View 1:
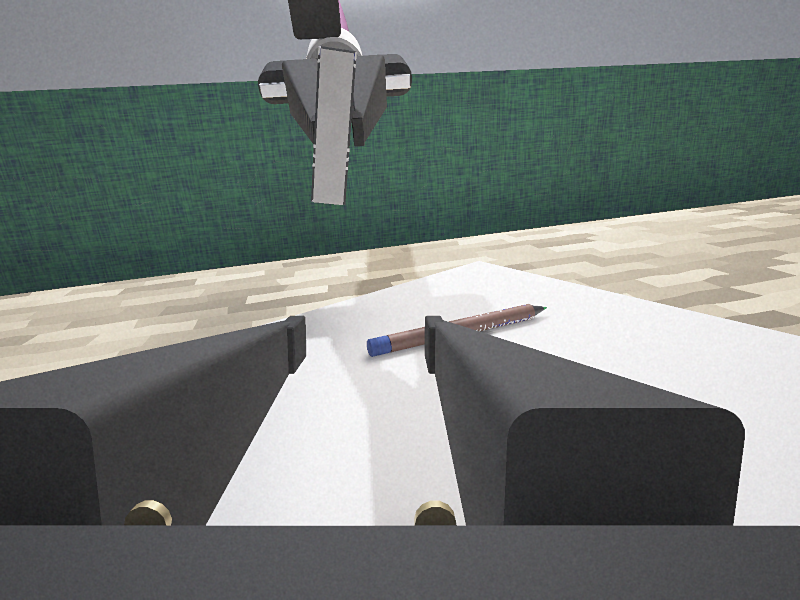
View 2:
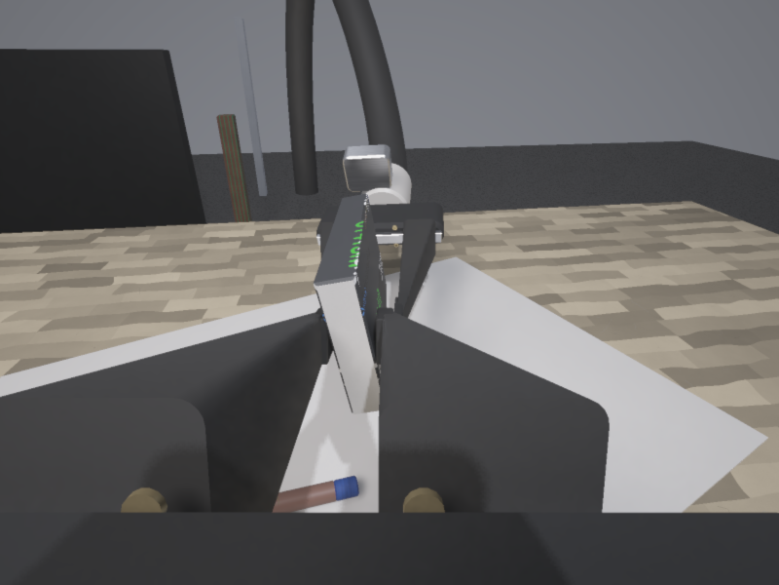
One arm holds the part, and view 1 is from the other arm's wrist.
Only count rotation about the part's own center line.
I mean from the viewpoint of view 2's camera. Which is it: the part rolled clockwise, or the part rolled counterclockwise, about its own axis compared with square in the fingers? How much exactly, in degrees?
Counterclockwise, 11 degrees
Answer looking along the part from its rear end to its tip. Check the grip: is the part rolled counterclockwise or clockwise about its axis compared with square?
Counterclockwise
